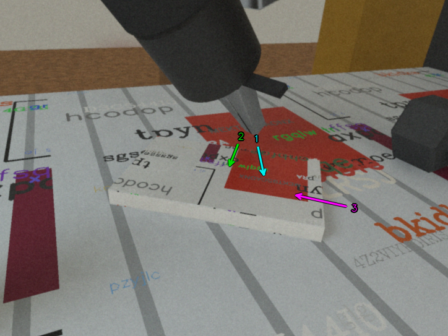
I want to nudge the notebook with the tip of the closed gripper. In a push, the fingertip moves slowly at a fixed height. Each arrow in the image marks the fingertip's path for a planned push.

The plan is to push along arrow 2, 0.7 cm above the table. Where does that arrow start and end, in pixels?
From (237, 144) to (229, 165)

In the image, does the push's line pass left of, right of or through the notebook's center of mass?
Through it

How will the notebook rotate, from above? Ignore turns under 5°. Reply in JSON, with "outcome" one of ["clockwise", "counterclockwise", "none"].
{"outcome": "none"}
